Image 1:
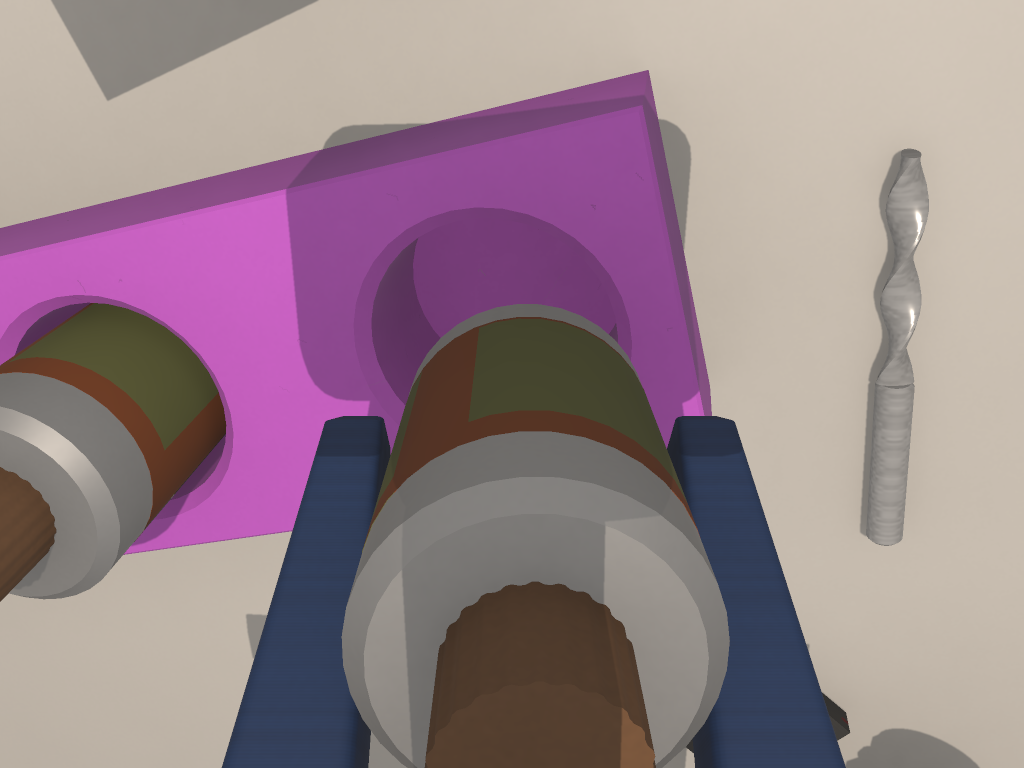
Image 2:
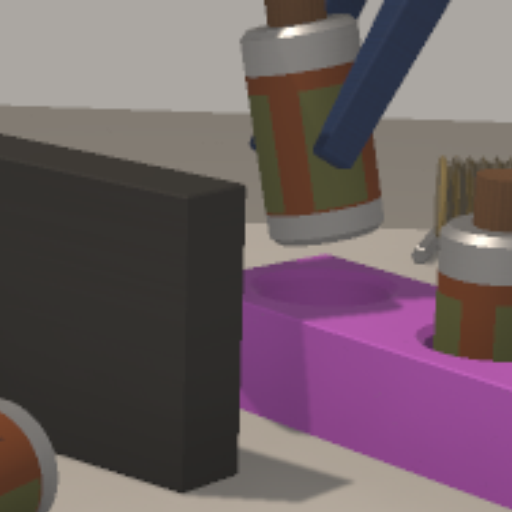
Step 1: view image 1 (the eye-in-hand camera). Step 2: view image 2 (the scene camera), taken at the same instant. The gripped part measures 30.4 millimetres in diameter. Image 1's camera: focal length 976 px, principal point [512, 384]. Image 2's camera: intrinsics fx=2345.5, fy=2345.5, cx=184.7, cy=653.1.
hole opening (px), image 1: [490, 345]
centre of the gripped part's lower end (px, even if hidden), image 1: [526, 413]
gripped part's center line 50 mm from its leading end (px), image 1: [534, 634]
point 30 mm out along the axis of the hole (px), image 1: [444, 453]
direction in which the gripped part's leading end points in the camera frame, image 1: [0.00, -0.33, 0.94]
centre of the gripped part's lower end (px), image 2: [327, 235]
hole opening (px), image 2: [324, 286]
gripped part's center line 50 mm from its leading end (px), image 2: [300, 41]
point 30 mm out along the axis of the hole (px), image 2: [329, 172]
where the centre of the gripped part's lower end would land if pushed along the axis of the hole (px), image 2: [325, 279]
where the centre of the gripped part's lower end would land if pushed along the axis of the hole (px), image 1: [537, 374]

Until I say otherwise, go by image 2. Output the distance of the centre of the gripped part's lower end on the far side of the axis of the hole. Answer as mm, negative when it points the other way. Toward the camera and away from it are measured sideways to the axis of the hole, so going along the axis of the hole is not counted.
7.9

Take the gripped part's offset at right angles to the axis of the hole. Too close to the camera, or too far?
Too far.

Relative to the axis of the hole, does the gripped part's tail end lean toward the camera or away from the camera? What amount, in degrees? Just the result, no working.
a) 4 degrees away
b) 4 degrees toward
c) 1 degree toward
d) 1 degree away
a

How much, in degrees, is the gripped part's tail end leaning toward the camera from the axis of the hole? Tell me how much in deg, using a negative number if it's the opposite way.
-4

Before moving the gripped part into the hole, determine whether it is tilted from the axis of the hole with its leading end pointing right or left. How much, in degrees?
right, 11 degrees

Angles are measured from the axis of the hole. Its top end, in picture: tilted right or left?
left

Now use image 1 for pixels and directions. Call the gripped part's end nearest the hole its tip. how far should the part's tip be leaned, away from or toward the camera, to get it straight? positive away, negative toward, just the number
-10°

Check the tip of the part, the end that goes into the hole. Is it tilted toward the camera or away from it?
Away from it
